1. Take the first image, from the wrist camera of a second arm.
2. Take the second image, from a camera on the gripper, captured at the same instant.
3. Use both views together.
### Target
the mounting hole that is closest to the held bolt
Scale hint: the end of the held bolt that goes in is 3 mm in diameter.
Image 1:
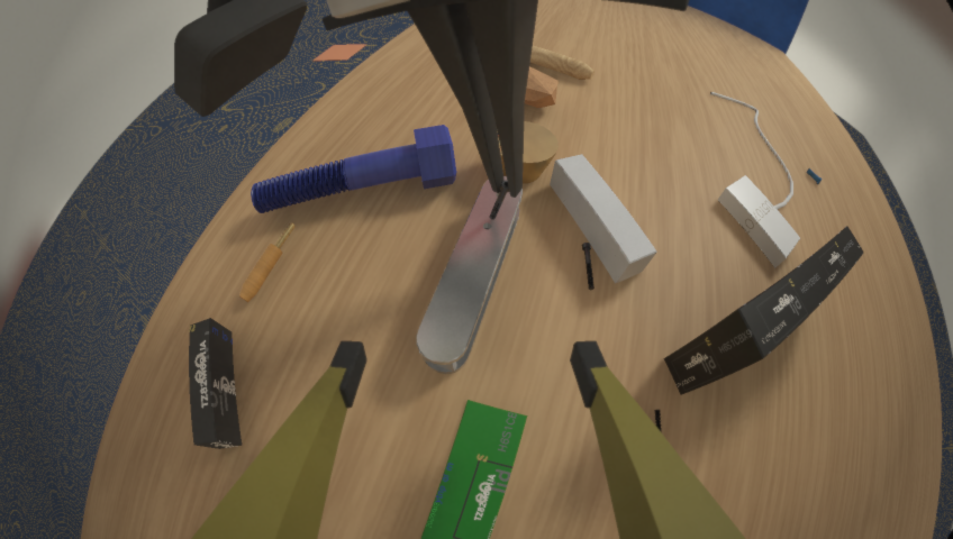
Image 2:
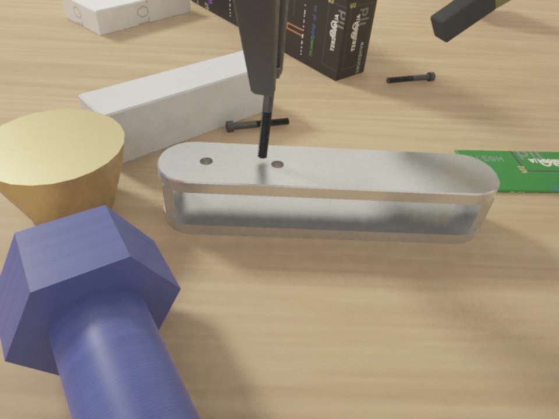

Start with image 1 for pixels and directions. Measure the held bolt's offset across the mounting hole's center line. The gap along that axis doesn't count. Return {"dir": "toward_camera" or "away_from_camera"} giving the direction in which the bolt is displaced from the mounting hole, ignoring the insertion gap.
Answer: {"dir": "away_from_camera"}
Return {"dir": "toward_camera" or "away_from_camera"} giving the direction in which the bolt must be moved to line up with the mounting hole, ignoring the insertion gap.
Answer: {"dir": "toward_camera"}
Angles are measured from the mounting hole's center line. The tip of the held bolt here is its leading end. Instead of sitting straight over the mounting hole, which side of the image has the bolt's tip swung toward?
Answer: Left
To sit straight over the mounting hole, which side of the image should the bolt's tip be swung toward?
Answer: Right
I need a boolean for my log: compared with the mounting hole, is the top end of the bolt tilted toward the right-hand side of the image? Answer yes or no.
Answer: yes
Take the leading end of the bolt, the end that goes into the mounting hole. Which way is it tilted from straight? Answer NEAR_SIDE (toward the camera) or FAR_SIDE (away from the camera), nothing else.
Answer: FAR_SIDE
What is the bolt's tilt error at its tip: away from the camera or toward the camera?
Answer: The tip is off by 7.1° away from the camera.
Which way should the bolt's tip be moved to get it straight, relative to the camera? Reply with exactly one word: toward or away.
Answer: toward
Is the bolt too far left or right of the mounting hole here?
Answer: right
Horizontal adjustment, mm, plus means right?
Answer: -2.2 mm
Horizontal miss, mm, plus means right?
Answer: 2.2 mm
